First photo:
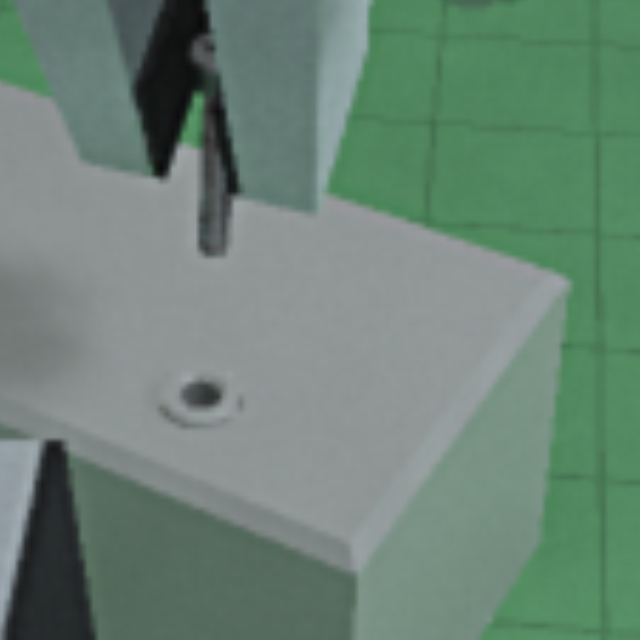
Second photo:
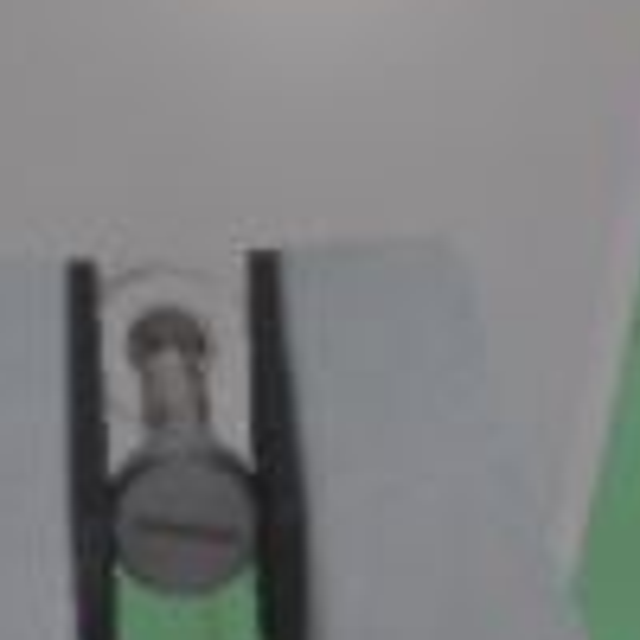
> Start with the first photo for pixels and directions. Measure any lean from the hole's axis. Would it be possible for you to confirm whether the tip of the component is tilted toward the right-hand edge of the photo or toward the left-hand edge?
It is tilted toward the left-hand edge.

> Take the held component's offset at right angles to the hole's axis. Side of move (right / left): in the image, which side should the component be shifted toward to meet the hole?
Left

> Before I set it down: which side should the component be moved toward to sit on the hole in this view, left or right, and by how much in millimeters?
Left, 2 millimeters

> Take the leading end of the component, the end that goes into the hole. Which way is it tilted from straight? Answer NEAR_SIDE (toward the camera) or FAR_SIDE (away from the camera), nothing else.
FAR_SIDE

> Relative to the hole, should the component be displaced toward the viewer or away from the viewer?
Toward the viewer
